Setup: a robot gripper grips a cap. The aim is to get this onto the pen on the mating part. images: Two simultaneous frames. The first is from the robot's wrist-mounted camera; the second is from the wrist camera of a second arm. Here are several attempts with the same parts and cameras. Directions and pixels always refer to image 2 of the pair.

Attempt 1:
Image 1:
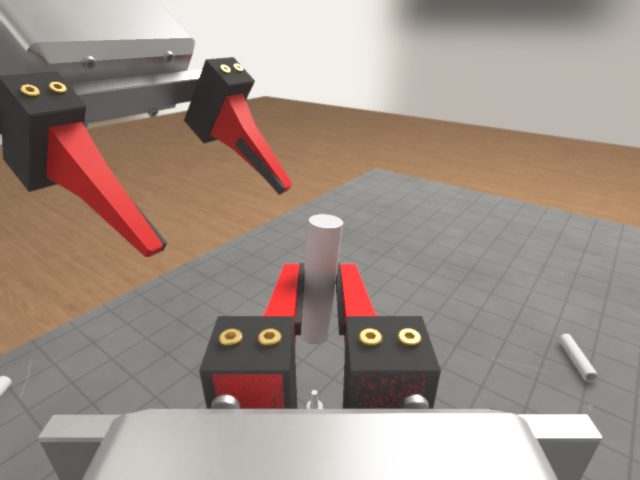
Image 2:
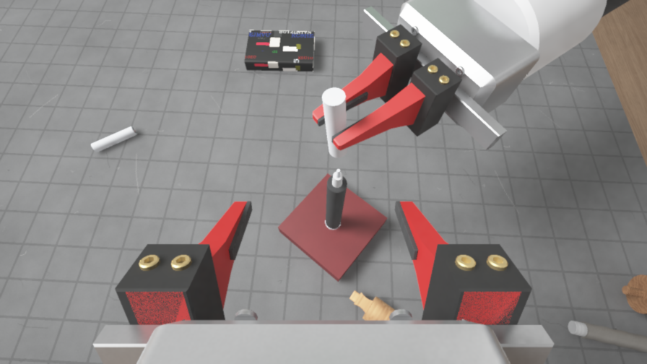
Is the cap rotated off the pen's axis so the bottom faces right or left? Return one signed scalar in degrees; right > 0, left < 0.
5
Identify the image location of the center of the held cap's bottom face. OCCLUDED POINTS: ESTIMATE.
(338, 150)
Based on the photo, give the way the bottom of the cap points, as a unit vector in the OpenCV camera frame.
[0.08, 0.46, 0.89]

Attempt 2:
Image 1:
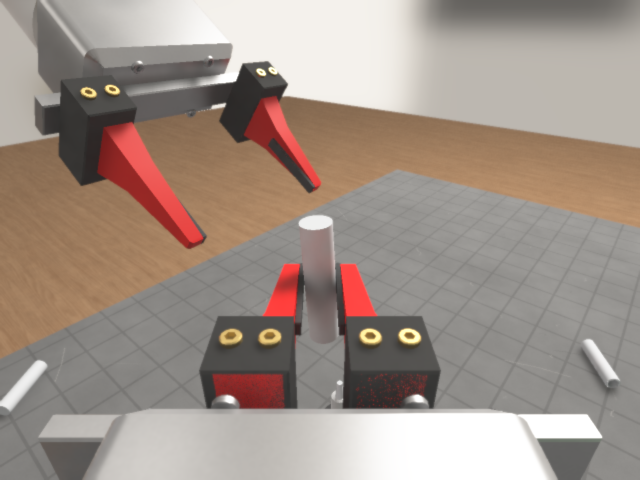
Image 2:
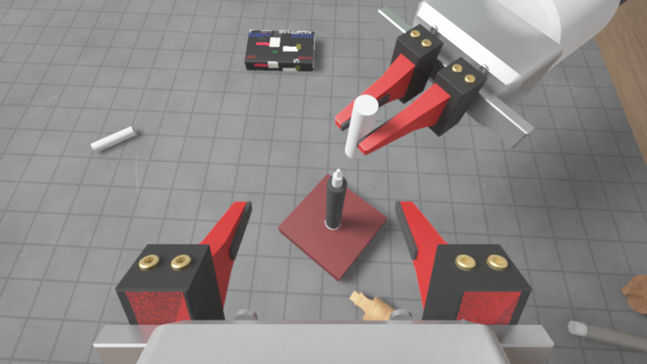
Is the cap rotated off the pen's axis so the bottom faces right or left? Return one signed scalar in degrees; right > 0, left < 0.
-2
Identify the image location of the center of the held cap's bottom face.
(354, 150)
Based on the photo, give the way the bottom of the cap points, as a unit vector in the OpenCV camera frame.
[-0.03, 0.36, 0.93]

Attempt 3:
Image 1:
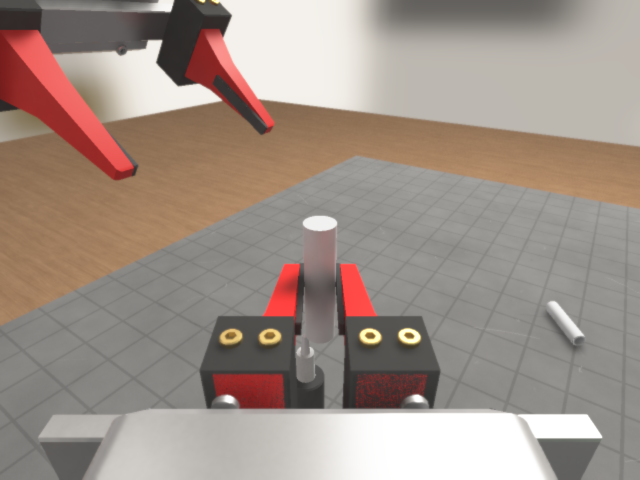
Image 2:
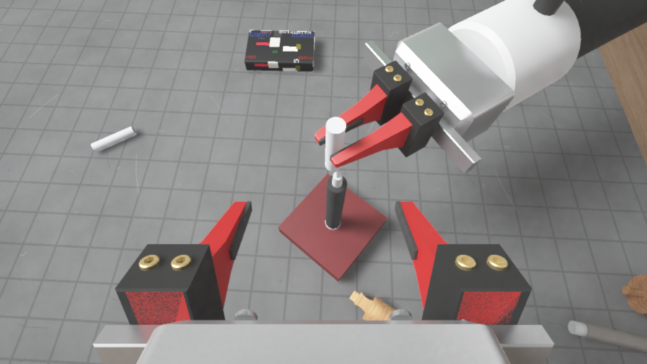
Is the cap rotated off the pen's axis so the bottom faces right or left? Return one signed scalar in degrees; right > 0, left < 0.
0
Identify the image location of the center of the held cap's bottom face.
(333, 164)
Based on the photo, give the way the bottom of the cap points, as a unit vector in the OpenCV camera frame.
[-0.01, 0.42, 0.91]

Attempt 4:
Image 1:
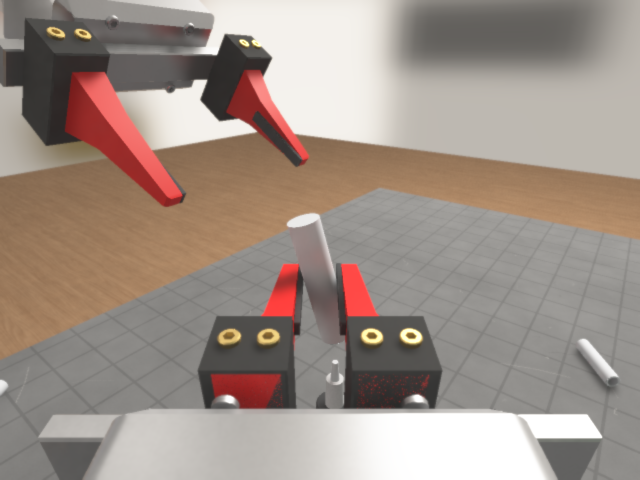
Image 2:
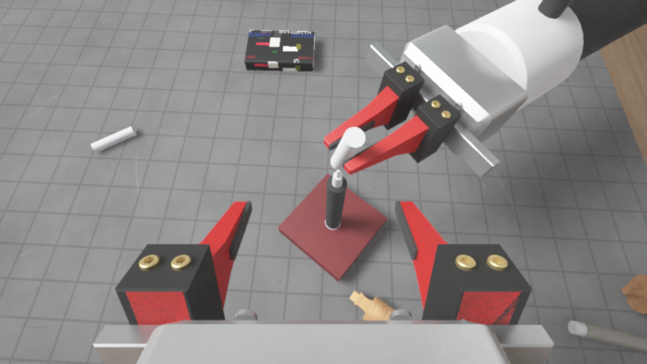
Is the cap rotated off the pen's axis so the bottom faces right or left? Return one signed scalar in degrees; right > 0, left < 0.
-8
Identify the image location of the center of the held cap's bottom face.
(339, 162)
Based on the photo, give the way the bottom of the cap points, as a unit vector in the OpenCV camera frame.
[-0.13, 0.21, 0.97]
